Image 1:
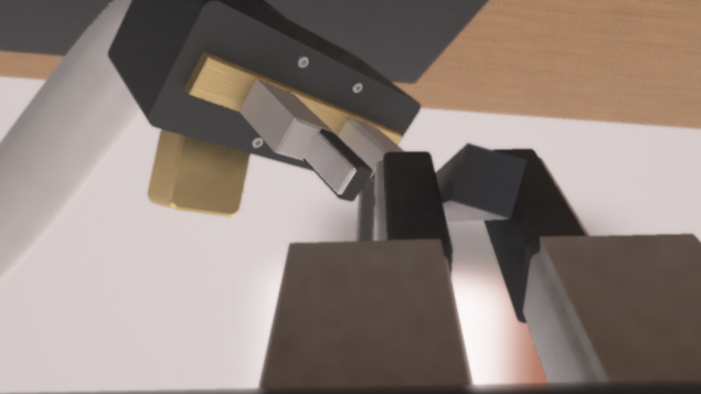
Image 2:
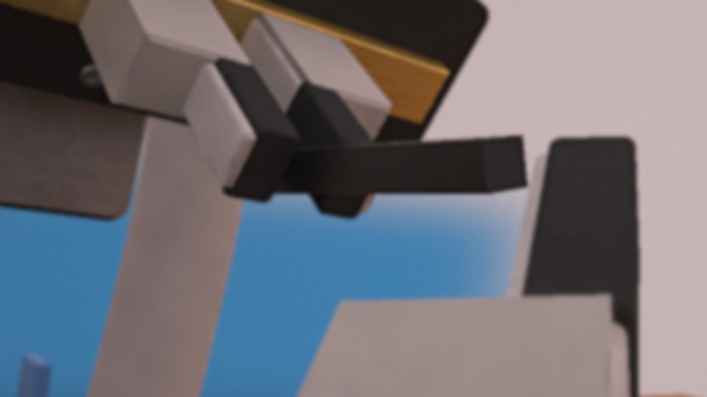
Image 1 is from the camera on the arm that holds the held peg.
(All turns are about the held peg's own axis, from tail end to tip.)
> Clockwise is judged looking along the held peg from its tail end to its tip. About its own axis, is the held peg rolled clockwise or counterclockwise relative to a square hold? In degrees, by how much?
18 degrees clockwise
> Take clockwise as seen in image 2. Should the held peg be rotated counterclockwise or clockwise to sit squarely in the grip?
clockwise
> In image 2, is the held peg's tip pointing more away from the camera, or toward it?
toward
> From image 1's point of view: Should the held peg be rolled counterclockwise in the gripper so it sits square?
yes
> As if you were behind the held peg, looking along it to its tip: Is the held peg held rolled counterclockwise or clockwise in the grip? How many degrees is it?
18 degrees clockwise
